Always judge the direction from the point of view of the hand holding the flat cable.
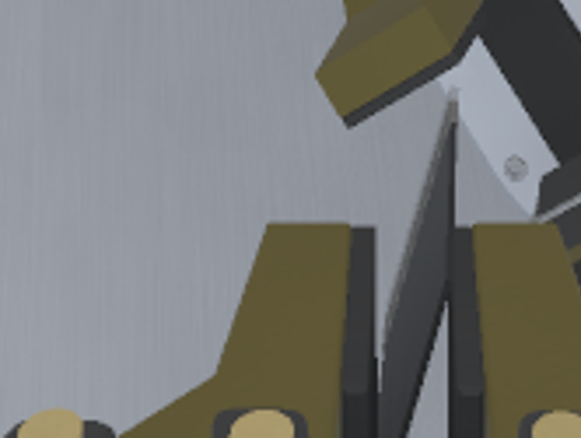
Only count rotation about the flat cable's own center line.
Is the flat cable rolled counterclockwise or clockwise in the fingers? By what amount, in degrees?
17 deg clockwise

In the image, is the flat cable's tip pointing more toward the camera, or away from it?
Away
